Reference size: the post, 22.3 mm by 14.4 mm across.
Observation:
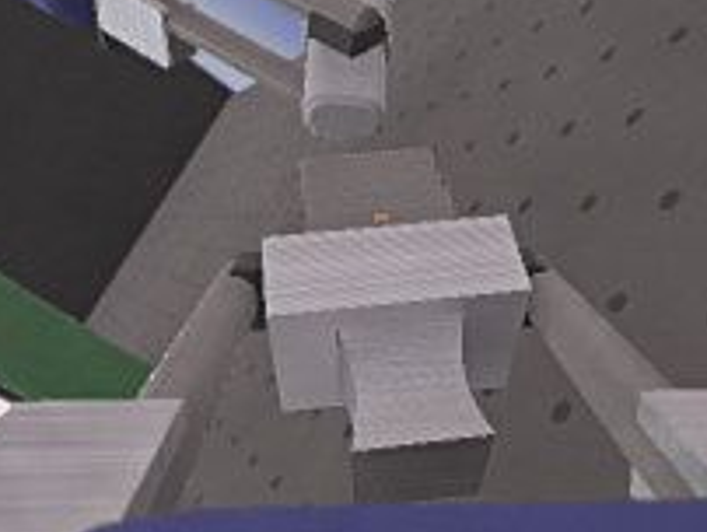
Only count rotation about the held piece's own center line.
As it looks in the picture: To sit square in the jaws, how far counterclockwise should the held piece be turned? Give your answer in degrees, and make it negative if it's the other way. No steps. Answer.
0

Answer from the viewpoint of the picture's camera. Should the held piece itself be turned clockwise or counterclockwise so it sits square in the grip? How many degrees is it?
0°
